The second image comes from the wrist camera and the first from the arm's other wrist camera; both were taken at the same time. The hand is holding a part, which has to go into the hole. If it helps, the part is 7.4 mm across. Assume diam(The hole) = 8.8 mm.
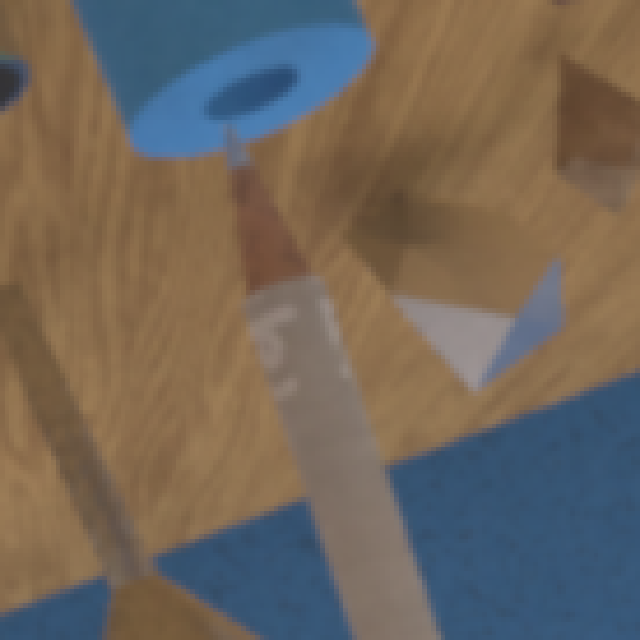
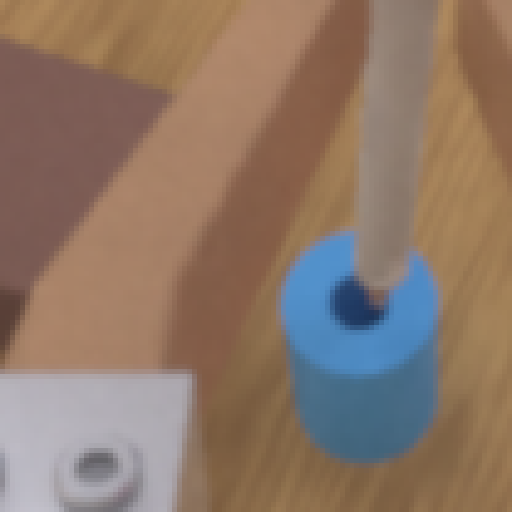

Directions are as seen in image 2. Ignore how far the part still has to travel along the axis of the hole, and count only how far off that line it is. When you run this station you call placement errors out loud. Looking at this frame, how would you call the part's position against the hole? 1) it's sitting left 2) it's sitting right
2

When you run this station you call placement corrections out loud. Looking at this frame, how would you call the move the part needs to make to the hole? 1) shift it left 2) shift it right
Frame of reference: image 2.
1

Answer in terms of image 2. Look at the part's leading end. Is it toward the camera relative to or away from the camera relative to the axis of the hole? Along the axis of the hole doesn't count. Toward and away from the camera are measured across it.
Toward

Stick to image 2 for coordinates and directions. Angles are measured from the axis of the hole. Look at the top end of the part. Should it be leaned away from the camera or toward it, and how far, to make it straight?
Away from the camera, 3 degrees
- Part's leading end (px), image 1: (227, 126)
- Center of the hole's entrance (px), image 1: (251, 94)
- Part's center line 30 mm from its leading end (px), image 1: (348, 492)
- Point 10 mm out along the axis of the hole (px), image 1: (301, 219)
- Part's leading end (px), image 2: (378, 306)
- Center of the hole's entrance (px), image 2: (359, 301)
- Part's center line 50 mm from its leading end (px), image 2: (393, 129)
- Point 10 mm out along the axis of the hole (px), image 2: (356, 268)
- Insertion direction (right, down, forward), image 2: [0.00, 0.63, 0.78]
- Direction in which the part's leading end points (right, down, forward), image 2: [-0.07, 0.59, 0.80]
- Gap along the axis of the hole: 2 mm
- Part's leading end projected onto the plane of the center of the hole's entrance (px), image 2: (378, 311)
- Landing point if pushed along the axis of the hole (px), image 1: (218, 104)

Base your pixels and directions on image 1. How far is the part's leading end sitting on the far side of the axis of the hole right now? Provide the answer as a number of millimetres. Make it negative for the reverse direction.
-1
